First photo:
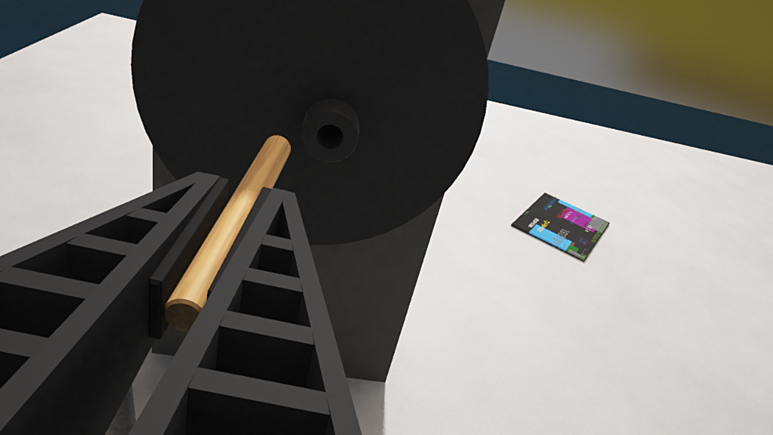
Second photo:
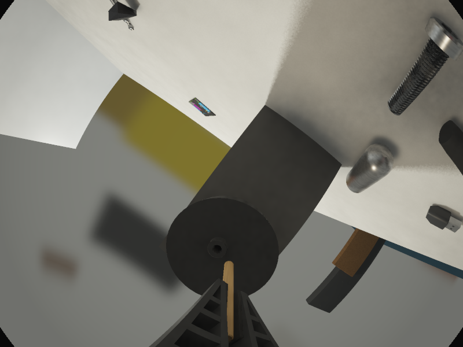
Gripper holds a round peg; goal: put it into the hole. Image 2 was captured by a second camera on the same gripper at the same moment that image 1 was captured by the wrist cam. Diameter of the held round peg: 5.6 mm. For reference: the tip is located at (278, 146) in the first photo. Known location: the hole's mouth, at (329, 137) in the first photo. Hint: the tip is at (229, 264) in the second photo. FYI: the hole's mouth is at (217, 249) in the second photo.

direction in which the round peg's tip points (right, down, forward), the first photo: [0.05, -0.50, 0.87]
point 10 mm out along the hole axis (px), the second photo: (214, 255)
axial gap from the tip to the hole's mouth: 10 mm
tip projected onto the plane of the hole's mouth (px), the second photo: (230, 258)
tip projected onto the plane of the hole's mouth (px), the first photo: (283, 129)

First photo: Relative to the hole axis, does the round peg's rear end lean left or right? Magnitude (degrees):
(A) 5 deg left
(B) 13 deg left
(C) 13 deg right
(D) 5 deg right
A

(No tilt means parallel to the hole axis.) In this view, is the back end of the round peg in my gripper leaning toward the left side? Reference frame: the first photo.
Yes

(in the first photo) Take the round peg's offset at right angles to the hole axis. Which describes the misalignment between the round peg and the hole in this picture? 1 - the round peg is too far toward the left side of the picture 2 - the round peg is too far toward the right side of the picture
1

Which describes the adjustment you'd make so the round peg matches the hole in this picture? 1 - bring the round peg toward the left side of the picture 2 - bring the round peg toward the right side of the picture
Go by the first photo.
2

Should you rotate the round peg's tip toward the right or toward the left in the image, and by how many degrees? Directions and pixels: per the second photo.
Toward the right, 5°

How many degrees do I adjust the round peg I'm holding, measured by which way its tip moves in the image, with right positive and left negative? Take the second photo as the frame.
5°
